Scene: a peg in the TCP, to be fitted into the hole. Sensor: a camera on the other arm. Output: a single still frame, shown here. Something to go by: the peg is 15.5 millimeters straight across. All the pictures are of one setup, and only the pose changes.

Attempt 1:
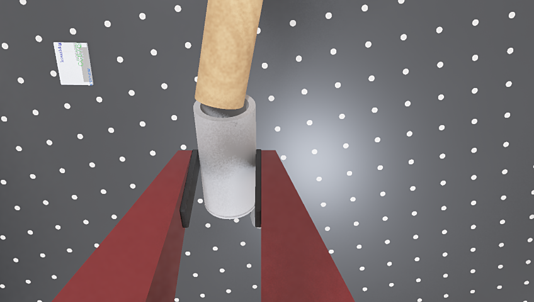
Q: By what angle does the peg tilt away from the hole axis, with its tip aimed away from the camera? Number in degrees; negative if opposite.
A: -12
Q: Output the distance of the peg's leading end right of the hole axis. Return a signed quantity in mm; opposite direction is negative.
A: -1.5
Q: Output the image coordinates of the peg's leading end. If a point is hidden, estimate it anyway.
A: (219, 100)
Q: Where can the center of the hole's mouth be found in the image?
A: (224, 105)
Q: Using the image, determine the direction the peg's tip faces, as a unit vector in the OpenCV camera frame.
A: [-0.20, 0.91, 0.37]

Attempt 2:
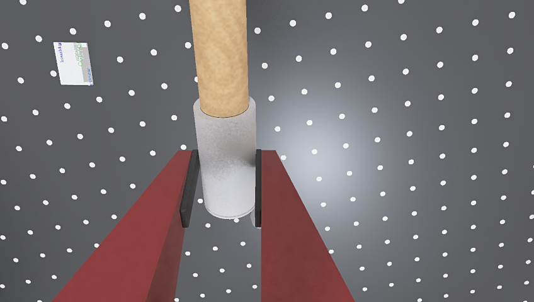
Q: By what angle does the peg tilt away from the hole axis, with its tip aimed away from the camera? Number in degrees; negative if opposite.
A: 0
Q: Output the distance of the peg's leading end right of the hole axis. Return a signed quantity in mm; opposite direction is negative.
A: 0.0
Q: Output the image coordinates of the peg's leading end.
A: (224, 104)
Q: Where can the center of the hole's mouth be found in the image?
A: (224, 105)
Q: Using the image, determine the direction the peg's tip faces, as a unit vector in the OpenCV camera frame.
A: [0.00, 0.81, 0.59]

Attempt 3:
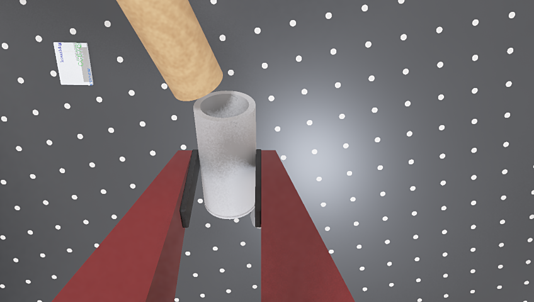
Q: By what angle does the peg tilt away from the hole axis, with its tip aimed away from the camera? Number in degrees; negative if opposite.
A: 7
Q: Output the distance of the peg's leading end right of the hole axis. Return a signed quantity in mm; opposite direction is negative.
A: -7.5
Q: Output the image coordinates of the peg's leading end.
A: (198, 83)
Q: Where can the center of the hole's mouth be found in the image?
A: (224, 105)
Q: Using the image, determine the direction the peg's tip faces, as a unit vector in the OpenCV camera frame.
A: [0.31, 0.67, 0.68]

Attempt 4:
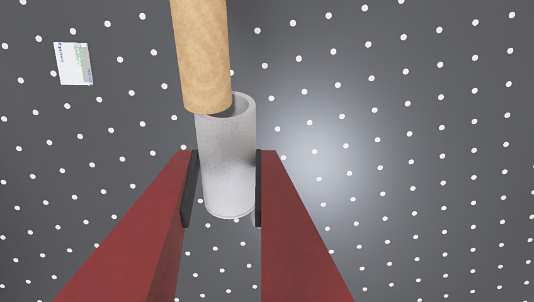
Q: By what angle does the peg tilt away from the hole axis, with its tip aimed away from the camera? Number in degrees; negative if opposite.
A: -1
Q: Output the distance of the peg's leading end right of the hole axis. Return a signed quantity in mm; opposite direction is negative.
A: -5.2
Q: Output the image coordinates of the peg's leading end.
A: (208, 102)
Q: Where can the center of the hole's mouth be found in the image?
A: (224, 105)
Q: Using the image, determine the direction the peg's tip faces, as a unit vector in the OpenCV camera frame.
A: [0.01, 0.82, 0.57]
